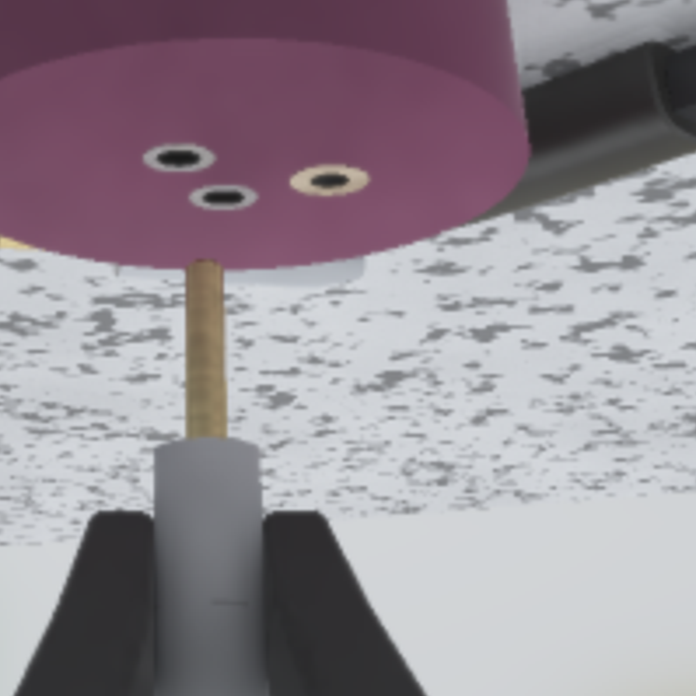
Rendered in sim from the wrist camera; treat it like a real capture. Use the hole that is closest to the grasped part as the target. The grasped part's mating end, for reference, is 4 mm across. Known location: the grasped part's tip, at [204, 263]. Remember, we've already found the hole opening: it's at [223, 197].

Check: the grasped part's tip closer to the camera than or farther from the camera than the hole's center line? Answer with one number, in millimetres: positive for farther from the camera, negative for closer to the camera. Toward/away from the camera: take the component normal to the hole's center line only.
-1.7
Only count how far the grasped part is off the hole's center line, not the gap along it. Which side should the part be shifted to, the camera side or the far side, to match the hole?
The far side, 1.7 mm.
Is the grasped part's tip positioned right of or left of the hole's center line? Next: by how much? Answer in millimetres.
left, 2.1 mm
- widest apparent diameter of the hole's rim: 43 px
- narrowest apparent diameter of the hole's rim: 16 px
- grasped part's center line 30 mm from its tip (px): [209, 590]
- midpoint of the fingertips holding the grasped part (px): [208, 582]
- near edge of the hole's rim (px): [223, 189]
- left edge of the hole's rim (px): [201, 197]
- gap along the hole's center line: 7.6 mm
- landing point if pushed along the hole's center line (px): [203, 191]
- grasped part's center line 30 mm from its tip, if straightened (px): [209, 590]
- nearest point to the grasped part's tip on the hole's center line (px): [225, 268]
